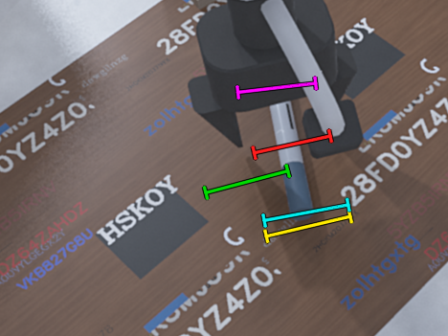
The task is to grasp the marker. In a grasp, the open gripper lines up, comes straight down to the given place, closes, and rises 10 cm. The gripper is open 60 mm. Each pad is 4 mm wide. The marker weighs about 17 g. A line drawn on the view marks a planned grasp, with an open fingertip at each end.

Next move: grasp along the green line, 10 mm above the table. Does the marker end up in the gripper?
No.
